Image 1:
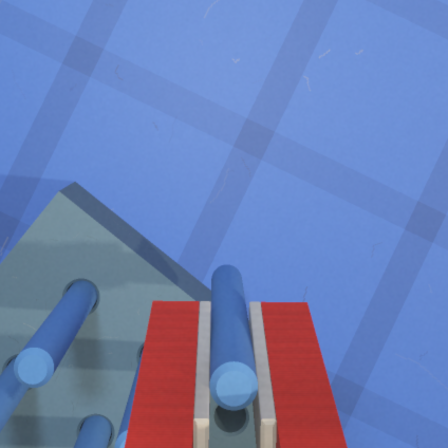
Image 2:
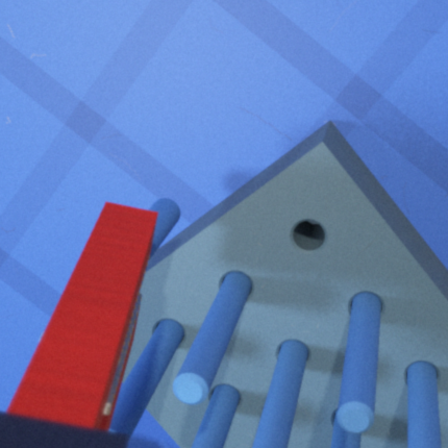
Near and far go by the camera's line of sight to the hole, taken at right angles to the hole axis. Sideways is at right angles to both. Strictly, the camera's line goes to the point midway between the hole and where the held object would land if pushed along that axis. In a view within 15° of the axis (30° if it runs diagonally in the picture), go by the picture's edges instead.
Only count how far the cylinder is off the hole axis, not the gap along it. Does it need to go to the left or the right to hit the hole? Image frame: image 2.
right
